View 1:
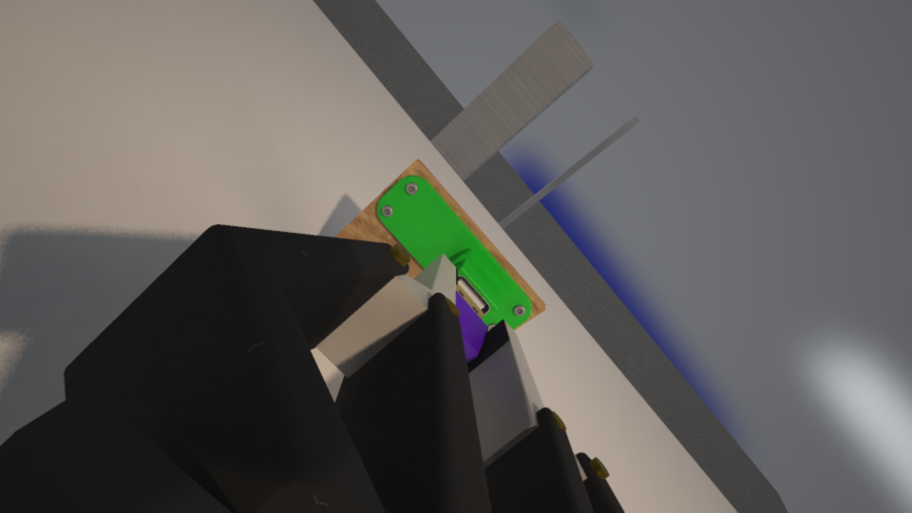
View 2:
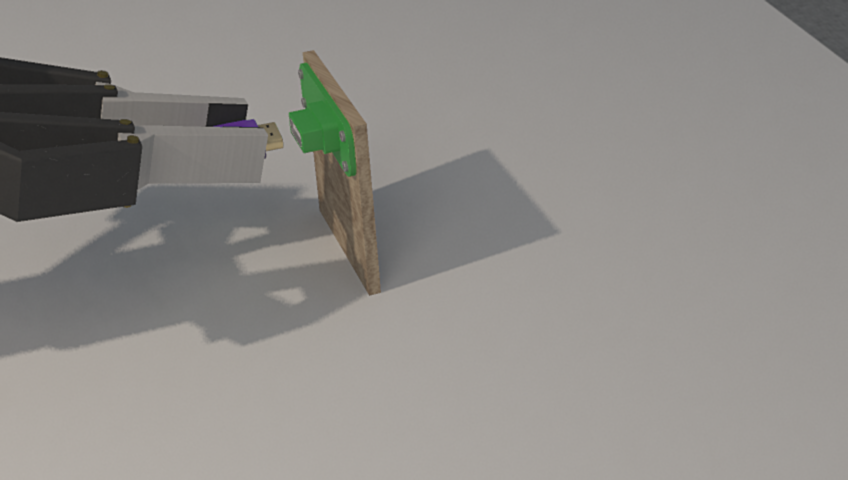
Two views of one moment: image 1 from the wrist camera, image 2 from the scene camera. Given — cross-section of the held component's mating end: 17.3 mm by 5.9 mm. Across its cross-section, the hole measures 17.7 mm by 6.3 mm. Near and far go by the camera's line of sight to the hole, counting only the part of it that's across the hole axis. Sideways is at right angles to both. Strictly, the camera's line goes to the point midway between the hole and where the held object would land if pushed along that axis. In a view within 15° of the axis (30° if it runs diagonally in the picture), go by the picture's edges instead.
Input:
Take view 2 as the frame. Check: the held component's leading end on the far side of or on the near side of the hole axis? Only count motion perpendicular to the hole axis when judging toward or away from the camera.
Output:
Far side

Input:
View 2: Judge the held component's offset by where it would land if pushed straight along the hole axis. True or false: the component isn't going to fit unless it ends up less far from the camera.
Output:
True

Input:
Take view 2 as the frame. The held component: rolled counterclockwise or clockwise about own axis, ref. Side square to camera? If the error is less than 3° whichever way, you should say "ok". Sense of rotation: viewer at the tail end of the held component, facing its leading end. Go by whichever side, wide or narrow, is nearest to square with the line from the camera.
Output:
Clockwise
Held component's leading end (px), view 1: x=464, y=301
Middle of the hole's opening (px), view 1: x=470, y=295
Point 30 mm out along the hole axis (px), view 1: x=452, y=337
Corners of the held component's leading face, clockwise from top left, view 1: x=443, y=288, x=454, y=279, x=486, y=315, x=474, y=323
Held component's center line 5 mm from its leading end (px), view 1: x=461, y=307
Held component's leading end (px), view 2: x=279, y=134
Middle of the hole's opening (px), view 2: x=295, y=132
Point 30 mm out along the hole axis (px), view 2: x=226, y=147
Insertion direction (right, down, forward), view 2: [0.94, -0.22, 0.26]
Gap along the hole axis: 6.9 mm
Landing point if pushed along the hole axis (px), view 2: x=294, y=131
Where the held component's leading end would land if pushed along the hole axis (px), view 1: x=468, y=293
